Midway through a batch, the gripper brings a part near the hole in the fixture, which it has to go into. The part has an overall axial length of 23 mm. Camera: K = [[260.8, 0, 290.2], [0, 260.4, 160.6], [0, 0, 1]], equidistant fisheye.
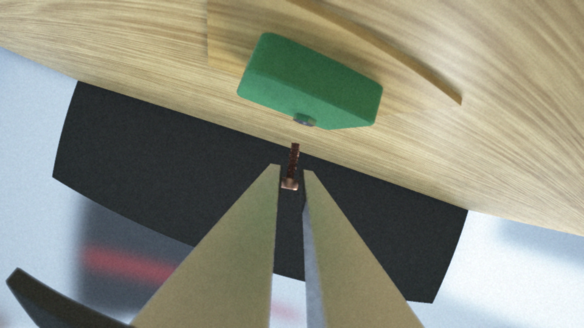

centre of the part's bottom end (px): (296, 143)
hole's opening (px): (303, 122)
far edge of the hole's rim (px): (303, 123)
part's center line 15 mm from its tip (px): (290, 172)
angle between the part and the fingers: 64 degrees
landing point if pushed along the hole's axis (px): (302, 123)
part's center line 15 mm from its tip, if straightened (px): (286, 171)
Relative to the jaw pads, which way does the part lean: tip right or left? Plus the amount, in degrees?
0 degrees
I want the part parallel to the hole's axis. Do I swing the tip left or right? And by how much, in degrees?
8 degrees right
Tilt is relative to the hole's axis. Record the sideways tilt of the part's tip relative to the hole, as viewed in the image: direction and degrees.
Left, 8°
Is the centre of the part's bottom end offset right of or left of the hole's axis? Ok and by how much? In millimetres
0 mm
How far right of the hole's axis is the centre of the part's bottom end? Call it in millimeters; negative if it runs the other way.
0
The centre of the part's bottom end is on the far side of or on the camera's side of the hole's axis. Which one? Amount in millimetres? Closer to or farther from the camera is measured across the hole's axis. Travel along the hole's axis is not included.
Can't tell exactly from this view: probably between 4 mm to the camera's side and 8 mm to the far side. I'd look again from closer, or from another side.
